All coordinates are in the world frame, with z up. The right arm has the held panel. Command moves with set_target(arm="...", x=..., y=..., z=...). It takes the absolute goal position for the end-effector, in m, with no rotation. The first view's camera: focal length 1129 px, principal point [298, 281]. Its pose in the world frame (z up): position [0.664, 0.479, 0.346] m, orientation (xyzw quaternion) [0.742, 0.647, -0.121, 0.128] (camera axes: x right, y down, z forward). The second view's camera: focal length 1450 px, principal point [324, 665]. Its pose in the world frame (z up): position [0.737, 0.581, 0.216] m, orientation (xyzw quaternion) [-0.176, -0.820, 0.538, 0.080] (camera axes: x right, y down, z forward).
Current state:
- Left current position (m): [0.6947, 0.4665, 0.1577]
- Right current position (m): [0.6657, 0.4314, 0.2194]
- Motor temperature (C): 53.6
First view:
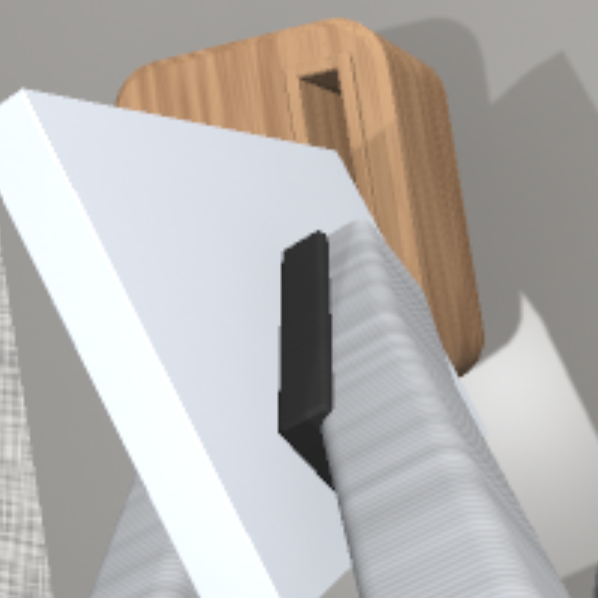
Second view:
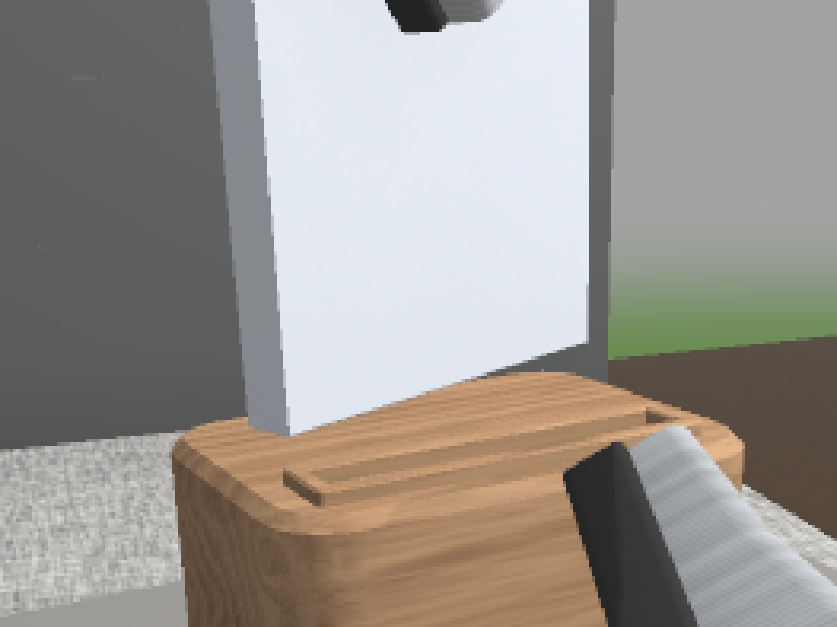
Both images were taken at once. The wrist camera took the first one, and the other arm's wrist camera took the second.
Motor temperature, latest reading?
53.6 C
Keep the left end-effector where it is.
set_target(arm="left", x=0.6947, y=0.4665, z=0.1577)
